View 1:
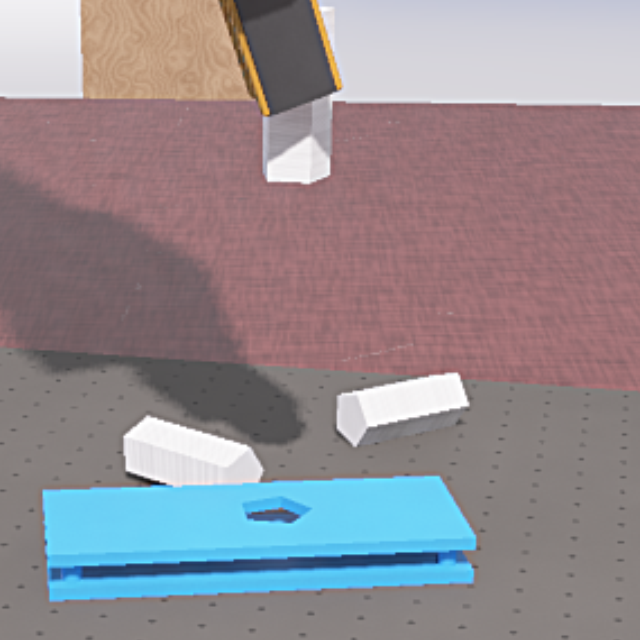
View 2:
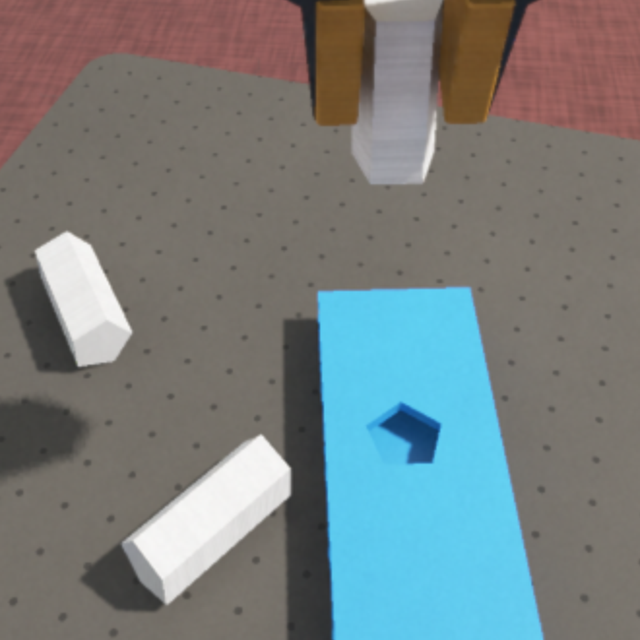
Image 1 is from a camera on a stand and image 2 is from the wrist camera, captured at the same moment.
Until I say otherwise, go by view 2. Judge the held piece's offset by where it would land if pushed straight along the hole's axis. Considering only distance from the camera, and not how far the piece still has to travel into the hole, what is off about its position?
It is too far from the camera
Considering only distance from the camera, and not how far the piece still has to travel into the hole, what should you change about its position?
Move it closer to the camera
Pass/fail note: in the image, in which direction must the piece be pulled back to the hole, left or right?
Right
